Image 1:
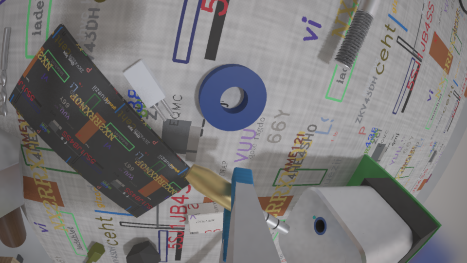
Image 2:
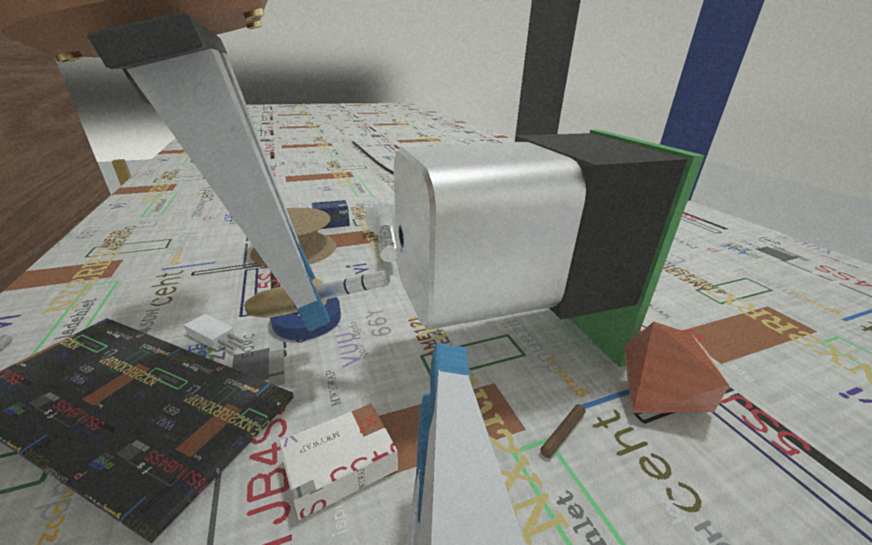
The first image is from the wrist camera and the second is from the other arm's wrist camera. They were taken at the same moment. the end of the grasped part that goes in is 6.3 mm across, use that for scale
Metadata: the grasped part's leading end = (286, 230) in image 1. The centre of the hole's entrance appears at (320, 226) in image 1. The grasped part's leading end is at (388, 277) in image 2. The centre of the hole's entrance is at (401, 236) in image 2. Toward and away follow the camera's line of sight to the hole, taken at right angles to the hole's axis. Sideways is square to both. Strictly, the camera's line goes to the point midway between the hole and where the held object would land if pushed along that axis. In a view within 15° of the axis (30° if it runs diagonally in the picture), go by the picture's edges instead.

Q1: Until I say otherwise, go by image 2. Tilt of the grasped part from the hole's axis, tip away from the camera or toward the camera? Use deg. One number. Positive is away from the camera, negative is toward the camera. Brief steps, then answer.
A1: If it were straight, the grasped part would be seen about 81° from end-on
It's seen about 109° from end-on
Its rear end leans 109 - 81 = 28° away from the camera, so its tip points toward the camera
=> -28
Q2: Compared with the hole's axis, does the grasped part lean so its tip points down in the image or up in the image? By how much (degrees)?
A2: Up, 6 degrees
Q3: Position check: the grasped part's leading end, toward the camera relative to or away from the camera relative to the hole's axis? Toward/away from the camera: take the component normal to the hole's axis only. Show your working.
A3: Image 2: tip at (388, 277), hole at (401, 236)
Image 1: tip at (286, 230), hole at (320, 226)
Let g be the gap along the axis, d the offset away from image 2's camera, and s the offset downward in image 2
s ≈ 15.6 mm
In image 2 it looks 7.0 mm out along the axis: 0.98 g + 0.21 d - 0.01 s = 7.0
In image 1 it looks 0.1 mm across the axis (down is positive): -0.9 d - 0.44 s = 0.1
Solving: g = 9.0 mm, d = -7.7 mm
=> Toward
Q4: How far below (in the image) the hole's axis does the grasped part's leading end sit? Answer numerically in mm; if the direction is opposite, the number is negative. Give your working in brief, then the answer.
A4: Tip at (388, 277), hole at (401, 236)
Gap along the axis ≈ 9.0 mm
Pushed straight in, it lands at (410, 274)
Its miss has a component of 38.5 px down in the image
Scale that way ≈ 2.46 px/mm
Offset = 38.5 / 2.46 = 15.7 mm
=> 15.7
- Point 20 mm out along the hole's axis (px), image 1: (288, 230)
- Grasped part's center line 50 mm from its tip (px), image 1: (211, 185)
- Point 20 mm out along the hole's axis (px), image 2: (352, 241)
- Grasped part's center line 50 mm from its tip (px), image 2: (276, 301)
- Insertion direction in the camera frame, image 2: [0.95, -0.13, 0.28]
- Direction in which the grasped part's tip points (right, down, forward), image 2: [0.96, -0.21, -0.20]
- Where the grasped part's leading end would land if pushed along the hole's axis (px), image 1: (299, 229)
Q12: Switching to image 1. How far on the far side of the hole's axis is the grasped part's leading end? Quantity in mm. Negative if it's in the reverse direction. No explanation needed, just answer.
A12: 17.5
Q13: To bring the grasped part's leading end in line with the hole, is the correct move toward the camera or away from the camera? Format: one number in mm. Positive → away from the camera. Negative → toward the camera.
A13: -17.5
